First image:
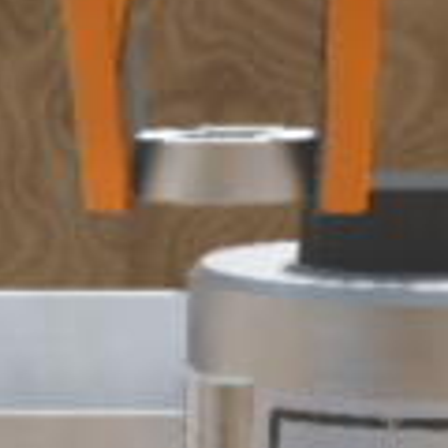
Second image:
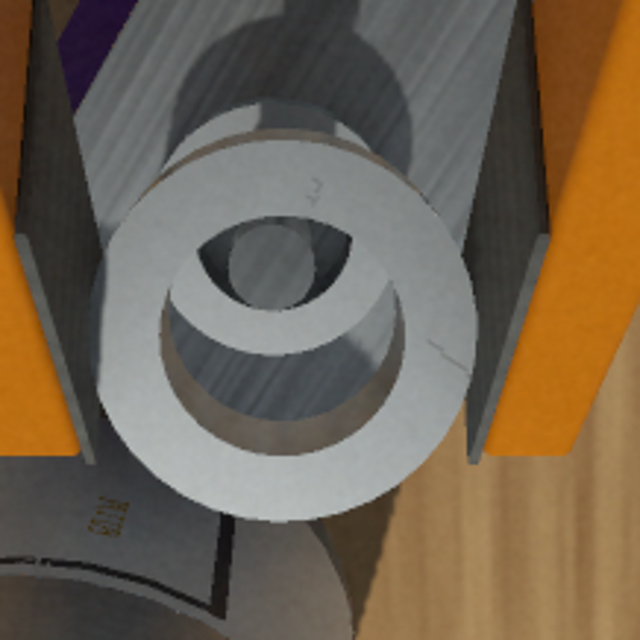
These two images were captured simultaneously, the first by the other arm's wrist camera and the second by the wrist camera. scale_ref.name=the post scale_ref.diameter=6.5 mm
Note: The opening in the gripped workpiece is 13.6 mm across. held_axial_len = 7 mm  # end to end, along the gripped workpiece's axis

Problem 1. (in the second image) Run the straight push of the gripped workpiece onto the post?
Yes. It's lined up and straight, so guide it straight on.
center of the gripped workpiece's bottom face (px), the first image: [225, 195]
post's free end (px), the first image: [226, 380]
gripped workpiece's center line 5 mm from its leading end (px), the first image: [226, 152]
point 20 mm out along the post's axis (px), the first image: [232, 216]
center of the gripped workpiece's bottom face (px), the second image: [282, 312]
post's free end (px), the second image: [271, 268]
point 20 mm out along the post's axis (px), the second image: [268, 327]
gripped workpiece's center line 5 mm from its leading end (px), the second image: [282, 331]
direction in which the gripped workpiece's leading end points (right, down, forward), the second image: [0.00, -0.35, 0.94]
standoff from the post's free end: 22.5 mm
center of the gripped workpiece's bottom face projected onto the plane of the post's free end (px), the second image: [283, 248]
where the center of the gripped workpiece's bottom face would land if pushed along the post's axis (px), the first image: [218, 381]
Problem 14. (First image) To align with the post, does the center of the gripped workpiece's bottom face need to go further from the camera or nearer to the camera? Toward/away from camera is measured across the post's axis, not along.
further
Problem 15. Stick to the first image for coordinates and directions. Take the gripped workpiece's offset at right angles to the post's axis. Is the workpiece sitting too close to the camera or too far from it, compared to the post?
Too close
